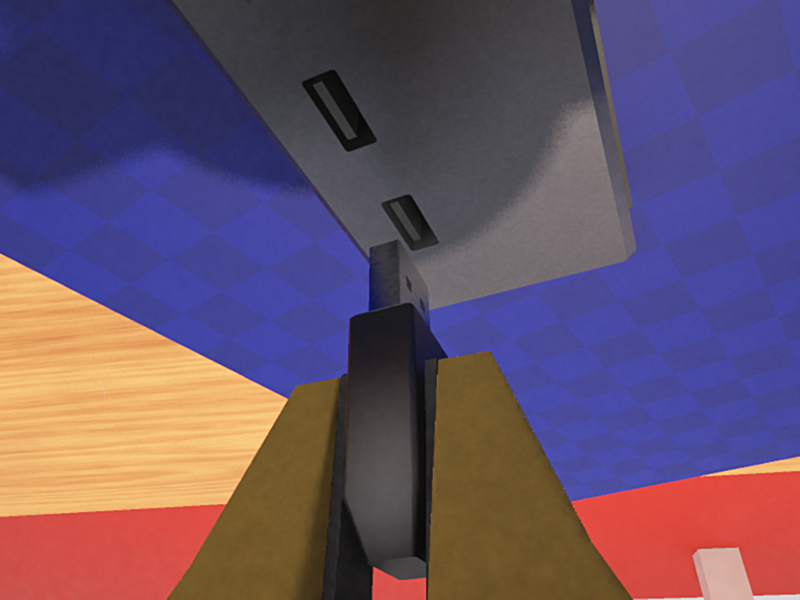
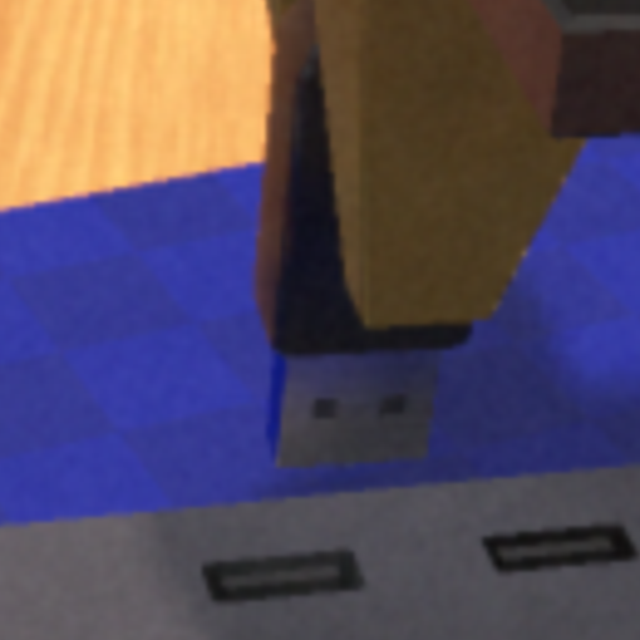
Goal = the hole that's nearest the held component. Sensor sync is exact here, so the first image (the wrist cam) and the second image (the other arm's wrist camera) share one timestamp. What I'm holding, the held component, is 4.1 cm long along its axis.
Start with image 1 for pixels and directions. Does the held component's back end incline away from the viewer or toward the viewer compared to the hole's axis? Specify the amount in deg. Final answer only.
toward, 1°
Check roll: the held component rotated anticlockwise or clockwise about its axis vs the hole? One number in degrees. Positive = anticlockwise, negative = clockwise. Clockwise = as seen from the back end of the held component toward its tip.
-2
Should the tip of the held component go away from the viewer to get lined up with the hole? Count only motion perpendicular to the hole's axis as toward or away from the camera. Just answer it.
yes
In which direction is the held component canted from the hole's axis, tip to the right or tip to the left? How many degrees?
left, 1°
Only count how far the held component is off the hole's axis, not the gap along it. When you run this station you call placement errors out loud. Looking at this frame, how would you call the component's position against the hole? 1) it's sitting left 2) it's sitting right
1
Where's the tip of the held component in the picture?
(400, 267)
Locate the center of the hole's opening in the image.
(411, 224)
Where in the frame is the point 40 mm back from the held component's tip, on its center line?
(406, 558)
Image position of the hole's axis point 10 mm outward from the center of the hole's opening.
(411, 272)
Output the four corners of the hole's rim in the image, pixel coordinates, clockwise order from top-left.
(379, 203), (410, 193), (440, 243), (411, 251)
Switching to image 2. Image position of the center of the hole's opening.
(283, 576)
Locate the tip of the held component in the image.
(346, 448)
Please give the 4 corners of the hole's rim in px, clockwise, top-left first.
(198, 563), (351, 548), (368, 588), (213, 604)
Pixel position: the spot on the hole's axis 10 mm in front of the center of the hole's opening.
(292, 475)
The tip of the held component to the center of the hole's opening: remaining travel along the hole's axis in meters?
0.0121 m
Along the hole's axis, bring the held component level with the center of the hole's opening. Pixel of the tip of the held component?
(334, 570)
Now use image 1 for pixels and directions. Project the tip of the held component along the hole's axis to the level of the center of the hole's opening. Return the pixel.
(400, 207)
